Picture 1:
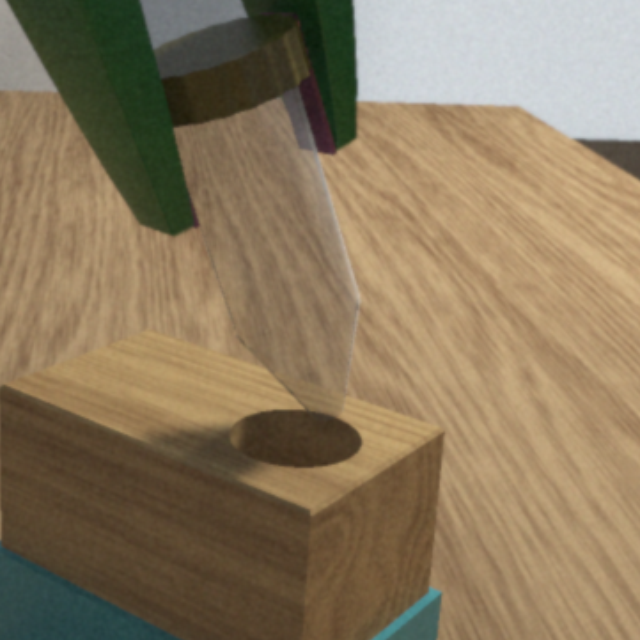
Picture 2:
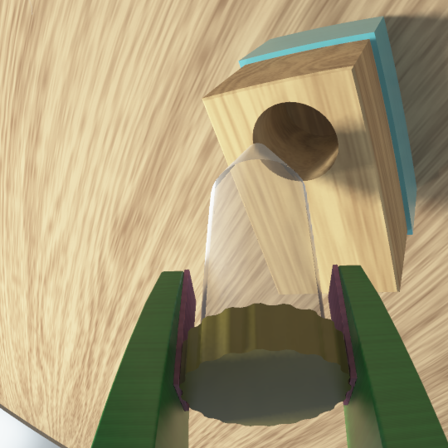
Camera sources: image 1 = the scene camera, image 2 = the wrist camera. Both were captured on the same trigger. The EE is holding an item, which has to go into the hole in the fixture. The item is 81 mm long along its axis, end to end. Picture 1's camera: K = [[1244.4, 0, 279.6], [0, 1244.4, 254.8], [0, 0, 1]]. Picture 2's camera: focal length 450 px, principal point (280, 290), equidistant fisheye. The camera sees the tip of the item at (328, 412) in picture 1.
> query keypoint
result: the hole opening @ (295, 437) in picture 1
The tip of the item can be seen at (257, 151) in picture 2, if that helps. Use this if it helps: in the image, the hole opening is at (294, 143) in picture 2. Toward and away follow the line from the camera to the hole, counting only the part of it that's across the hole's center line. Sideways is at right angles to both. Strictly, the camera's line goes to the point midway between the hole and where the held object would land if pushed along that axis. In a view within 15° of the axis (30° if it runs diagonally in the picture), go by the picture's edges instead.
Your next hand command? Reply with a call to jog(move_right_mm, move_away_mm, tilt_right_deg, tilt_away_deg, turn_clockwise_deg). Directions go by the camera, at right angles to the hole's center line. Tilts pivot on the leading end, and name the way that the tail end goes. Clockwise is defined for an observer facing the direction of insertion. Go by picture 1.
jog(-6.3, -10.3, 19, 8, 0)
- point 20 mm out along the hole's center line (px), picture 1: (301, 343)
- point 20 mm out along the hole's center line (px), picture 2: (275, 174)
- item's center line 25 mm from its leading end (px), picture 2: (259, 202)
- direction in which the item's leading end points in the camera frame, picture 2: [-0.05, -0.77, 0.63]
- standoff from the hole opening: 1.3 mm
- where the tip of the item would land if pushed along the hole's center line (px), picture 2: (258, 150)
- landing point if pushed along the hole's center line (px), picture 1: (328, 417)
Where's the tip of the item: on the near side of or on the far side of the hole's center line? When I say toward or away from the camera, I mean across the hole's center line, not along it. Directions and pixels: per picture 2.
far side
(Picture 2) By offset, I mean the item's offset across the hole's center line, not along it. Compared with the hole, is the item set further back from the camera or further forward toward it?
Further back
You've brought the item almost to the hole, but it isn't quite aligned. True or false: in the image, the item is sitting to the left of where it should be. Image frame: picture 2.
True
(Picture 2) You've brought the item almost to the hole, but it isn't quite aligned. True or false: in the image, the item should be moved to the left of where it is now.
False
